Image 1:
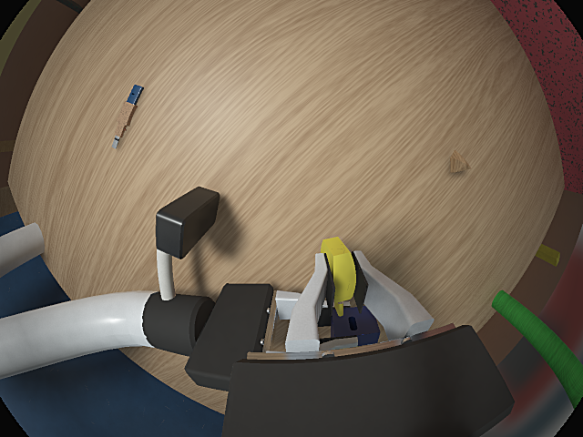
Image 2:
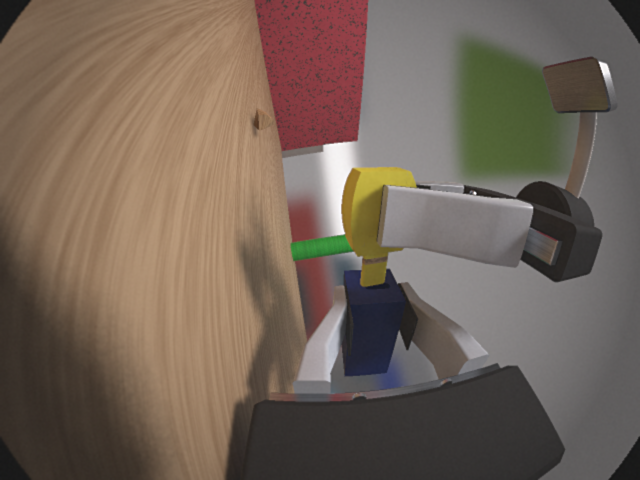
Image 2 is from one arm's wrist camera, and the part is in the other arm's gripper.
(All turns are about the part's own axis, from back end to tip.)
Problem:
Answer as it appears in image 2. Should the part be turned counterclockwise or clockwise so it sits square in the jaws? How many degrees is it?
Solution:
clockwise, 7 deg
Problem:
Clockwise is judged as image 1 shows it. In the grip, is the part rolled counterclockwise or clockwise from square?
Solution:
counterclockwise
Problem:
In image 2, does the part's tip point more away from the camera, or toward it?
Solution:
away
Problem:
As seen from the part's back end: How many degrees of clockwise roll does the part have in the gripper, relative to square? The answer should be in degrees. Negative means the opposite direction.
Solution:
-7
